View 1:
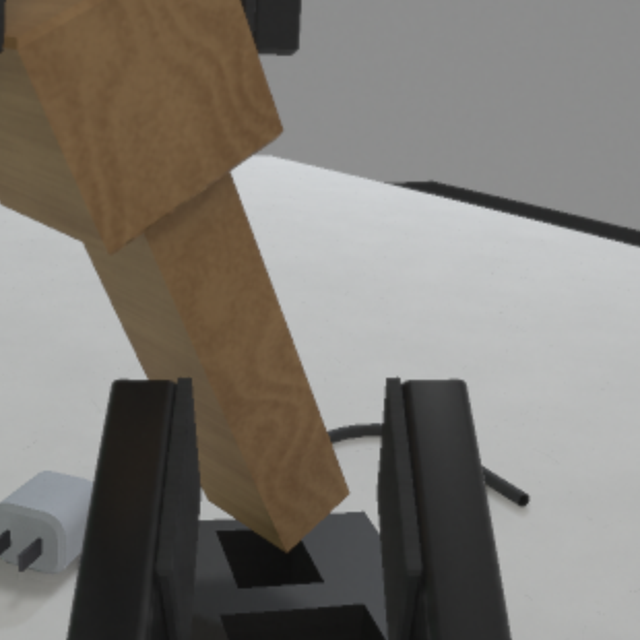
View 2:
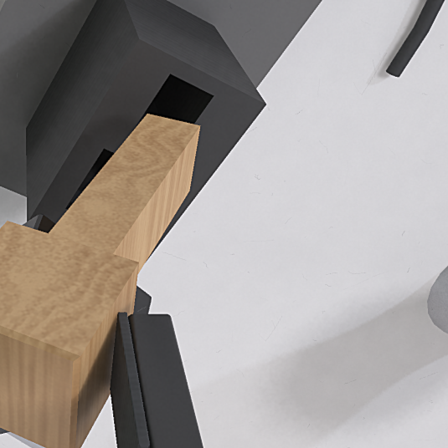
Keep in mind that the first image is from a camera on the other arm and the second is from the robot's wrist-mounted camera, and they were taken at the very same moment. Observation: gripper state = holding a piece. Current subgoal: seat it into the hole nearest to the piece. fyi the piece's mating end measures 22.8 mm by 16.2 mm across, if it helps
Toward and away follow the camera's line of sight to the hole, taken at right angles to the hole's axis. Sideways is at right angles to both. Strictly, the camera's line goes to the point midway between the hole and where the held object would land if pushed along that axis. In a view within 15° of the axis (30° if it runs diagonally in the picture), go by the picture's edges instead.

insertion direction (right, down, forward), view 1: [-0.06, 0.97, 0.23]
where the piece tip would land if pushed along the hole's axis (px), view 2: (162, 129)
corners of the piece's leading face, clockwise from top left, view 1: (218, 503), (270, 458), (342, 499), (289, 549)
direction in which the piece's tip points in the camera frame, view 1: [0.28, 0.80, 0.54]
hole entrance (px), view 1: (268, 556)
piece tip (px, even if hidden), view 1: (279, 501)
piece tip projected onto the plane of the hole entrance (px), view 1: (274, 569)
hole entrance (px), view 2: (171, 115)

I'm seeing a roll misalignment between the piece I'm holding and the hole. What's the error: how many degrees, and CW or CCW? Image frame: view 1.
27° CCW

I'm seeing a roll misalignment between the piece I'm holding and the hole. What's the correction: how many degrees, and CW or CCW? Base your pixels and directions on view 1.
27° CW

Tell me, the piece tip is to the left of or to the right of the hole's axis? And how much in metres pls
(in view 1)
right, 0.0015 m

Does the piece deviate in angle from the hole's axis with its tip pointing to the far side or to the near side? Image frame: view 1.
far side

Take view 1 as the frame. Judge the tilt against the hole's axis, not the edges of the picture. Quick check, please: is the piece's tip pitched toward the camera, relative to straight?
No
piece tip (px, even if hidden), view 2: (170, 151)

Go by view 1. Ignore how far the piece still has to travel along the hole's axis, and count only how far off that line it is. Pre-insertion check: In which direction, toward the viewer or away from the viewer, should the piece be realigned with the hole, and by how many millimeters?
Away from the viewer, 5.3 mm
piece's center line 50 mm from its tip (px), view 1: (186, 289)
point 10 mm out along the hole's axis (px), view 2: (177, 129)

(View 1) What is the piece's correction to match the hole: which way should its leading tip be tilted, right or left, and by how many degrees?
Left, 19 degrees
